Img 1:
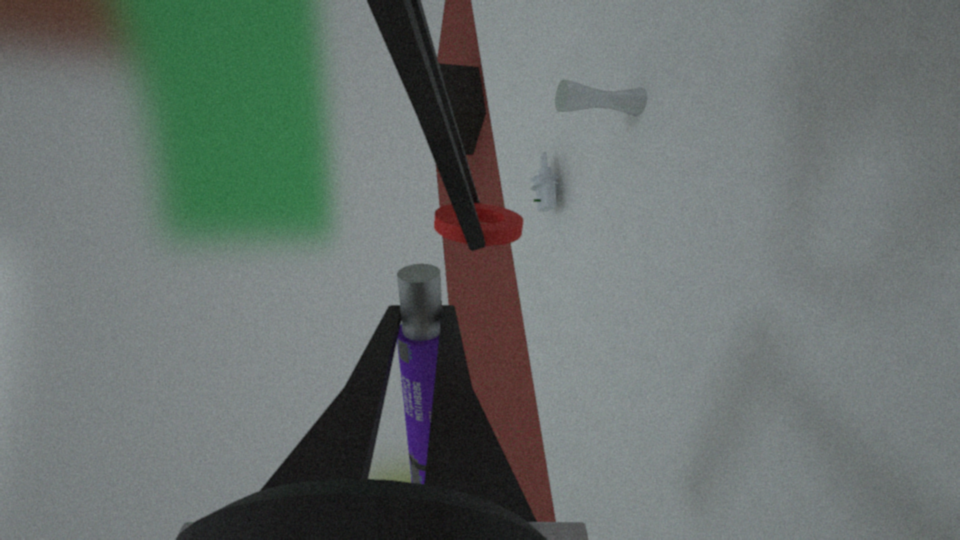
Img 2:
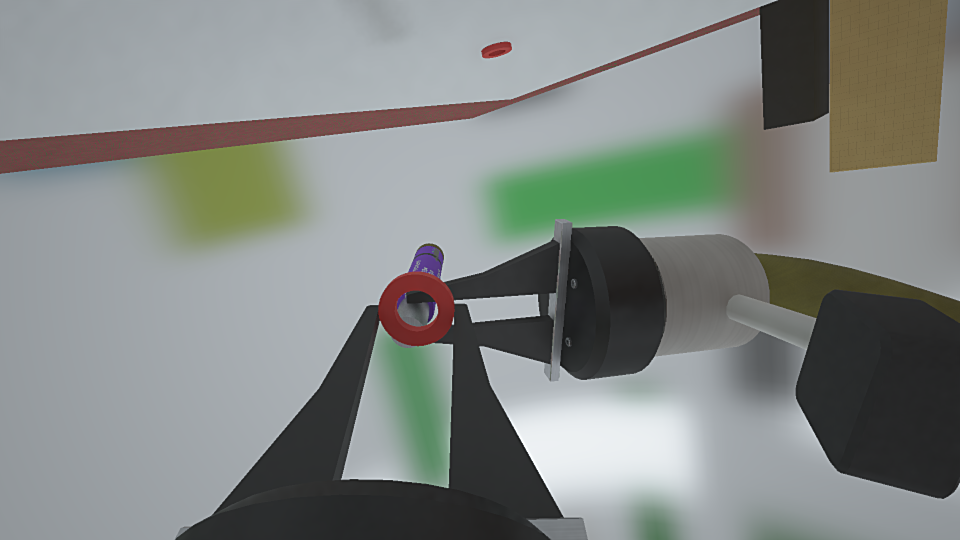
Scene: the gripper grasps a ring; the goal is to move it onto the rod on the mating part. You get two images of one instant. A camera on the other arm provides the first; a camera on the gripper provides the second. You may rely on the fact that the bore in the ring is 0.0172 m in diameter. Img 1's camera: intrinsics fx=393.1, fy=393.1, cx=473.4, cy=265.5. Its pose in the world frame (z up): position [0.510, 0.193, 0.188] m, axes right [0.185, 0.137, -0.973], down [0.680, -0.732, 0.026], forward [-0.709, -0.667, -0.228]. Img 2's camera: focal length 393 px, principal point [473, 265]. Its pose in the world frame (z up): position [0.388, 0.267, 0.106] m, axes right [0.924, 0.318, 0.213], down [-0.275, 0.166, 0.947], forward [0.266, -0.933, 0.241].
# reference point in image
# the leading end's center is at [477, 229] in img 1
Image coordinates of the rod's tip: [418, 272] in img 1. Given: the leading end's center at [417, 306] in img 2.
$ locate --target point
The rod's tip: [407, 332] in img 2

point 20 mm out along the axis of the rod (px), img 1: [415, 223]
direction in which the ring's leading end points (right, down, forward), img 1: [-0.08, 0.91, 0.41]
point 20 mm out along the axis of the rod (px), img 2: [401, 355]
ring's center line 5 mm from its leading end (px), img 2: [416, 311]
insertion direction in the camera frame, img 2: [-0.02, -0.32, 0.95]
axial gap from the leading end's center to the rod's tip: 20.2 mm
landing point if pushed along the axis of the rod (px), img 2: [422, 288]
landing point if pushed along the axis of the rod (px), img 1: [477, 282]
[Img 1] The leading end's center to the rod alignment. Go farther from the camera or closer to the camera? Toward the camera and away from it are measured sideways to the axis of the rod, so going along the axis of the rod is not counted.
farther
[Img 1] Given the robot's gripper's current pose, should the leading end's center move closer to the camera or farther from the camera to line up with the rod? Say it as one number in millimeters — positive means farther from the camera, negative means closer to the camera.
9.8
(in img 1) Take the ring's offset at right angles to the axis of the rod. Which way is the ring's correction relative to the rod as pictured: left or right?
Left
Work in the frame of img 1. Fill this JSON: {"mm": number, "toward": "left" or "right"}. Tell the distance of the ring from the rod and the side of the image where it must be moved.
{"mm": 22.0, "toward": "left"}
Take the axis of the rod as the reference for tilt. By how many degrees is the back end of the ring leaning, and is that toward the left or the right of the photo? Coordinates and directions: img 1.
5°, toward the right.
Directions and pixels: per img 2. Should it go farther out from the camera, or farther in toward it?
Farther out from the camera, 24.0 mm.
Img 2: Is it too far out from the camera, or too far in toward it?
Too far in toward the camera, 24.0 mm.
